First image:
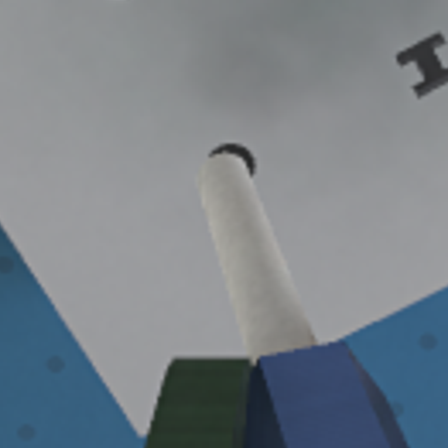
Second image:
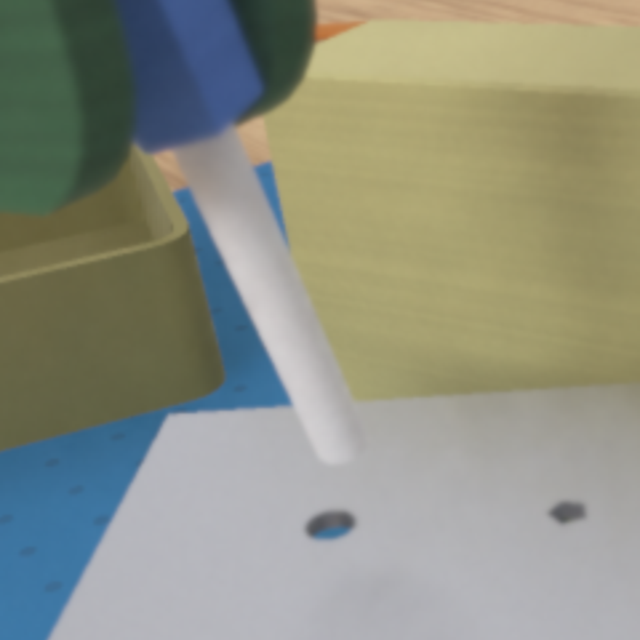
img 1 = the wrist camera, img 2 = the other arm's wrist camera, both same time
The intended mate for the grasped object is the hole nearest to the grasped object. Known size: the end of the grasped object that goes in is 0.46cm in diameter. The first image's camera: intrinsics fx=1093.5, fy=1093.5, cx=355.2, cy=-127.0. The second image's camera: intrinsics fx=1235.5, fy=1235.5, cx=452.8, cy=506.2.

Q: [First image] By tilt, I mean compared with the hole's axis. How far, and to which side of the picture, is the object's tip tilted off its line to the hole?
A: 15° to the left
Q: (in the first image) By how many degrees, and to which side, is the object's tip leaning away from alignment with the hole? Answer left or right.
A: 15 degrees, left
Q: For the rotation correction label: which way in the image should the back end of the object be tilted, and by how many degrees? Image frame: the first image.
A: Left, 15°
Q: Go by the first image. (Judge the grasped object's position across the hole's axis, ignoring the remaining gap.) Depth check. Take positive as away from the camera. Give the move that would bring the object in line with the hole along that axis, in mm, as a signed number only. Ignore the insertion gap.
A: +4
